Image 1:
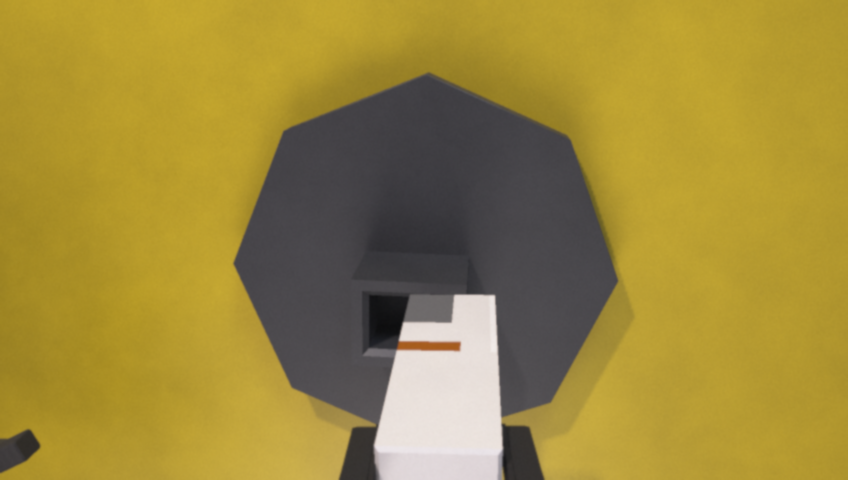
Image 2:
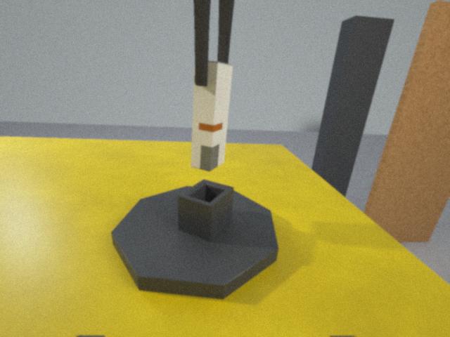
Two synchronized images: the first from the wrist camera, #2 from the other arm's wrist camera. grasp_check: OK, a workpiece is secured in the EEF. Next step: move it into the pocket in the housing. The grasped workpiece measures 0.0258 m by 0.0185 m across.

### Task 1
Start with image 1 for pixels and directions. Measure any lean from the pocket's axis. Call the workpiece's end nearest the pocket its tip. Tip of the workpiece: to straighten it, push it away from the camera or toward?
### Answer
Away
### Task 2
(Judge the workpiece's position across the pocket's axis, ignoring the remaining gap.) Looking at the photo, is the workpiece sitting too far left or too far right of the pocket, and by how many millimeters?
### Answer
Too far right, 13.9 mm
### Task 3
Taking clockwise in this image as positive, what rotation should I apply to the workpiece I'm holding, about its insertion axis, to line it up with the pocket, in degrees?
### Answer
+2°
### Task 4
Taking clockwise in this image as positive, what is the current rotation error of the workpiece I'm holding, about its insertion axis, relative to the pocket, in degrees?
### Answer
-2°
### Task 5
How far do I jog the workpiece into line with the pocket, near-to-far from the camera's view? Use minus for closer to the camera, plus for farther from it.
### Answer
+11.3 mm
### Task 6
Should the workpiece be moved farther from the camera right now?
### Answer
Yes
